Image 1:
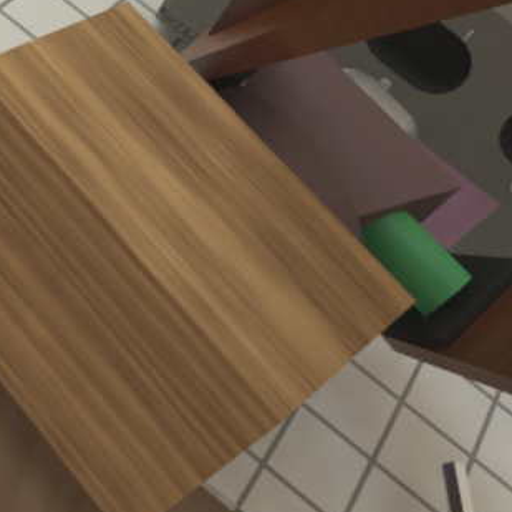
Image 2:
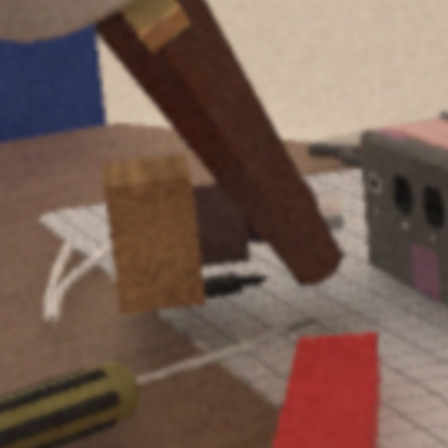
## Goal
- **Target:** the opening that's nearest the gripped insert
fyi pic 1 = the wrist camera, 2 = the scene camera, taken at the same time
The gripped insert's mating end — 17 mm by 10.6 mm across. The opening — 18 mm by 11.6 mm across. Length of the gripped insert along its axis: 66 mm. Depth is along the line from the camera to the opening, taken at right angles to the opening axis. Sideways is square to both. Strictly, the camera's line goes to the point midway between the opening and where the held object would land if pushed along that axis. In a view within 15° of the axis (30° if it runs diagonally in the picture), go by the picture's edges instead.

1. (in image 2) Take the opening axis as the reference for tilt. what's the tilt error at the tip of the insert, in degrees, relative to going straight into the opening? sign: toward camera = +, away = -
+11°

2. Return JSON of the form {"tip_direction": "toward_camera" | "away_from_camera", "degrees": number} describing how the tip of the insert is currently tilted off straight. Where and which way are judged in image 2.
{"tip_direction": "toward_camera", "degrees": 11}

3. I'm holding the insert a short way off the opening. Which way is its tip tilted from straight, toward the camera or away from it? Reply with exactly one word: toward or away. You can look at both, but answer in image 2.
toward

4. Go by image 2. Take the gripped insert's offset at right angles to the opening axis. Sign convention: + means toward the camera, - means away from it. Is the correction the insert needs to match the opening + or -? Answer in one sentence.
The correction is -.

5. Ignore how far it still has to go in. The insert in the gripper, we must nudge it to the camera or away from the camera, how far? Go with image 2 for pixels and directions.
Away from the camera, 0.8 mm.

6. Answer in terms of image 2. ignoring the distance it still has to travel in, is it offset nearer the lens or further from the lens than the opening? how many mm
nearer the lens, 0.8 mm

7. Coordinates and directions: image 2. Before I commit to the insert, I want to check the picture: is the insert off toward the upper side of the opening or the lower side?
It's off toward the lower side in the picture.

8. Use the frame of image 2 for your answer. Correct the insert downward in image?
No
